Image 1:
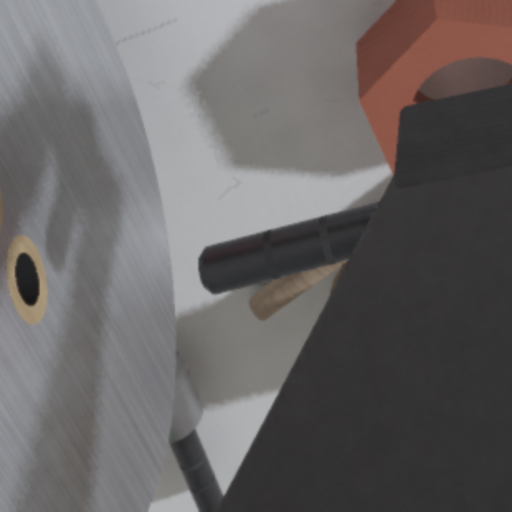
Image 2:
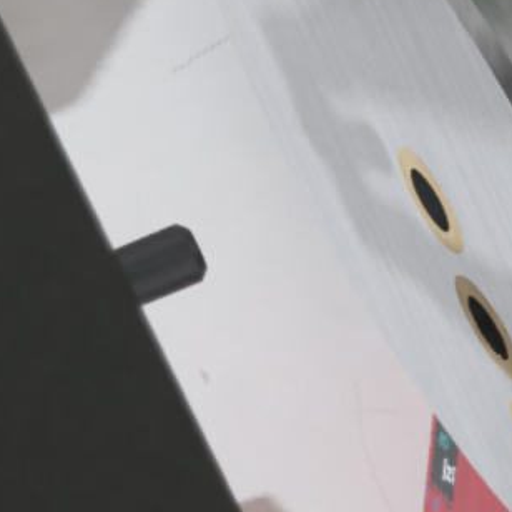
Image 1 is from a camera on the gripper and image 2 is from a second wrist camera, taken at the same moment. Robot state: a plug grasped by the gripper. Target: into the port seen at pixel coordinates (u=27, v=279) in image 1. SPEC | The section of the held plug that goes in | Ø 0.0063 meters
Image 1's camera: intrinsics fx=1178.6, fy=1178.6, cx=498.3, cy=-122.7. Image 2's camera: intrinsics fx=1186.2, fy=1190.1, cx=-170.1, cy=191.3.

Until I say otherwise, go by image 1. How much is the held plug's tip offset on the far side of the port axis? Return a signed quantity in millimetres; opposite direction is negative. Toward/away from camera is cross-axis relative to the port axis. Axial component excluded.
+2

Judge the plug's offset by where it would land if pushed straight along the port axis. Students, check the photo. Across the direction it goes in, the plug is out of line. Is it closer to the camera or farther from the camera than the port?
Farther

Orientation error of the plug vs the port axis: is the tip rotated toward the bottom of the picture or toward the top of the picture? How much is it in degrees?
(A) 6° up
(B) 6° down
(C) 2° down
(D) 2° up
D

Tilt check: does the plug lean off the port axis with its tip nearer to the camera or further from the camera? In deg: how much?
Nearer, 1°
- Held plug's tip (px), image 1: x=203, y=272
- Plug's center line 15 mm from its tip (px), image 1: x=314, y=243
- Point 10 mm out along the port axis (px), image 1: x=101, y=257
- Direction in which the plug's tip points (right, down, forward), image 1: [-0.97, 0.24, -0.04]
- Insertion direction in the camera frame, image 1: [-0.96, 0.28, -0.02]
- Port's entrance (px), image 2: x=429, y=200
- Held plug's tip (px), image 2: x=198, y=248
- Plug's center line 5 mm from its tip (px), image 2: x=150, y=268
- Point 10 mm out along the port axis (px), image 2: x=331, y=243
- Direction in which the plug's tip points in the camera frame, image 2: [0.90, -0.40, -0.17]
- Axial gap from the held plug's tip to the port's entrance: 22 mm
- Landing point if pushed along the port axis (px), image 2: x=412, y=150
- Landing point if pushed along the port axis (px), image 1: x=42, y=319
